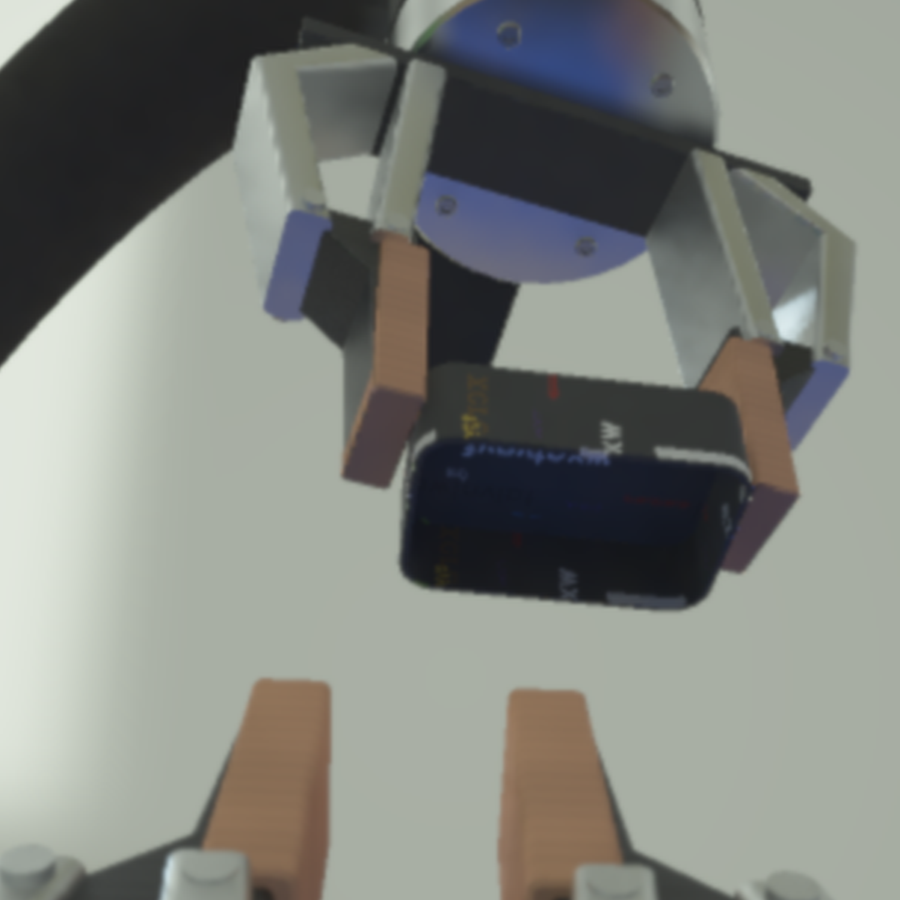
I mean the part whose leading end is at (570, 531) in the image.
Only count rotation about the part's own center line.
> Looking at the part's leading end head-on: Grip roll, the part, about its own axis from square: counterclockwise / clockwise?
counterclockwise
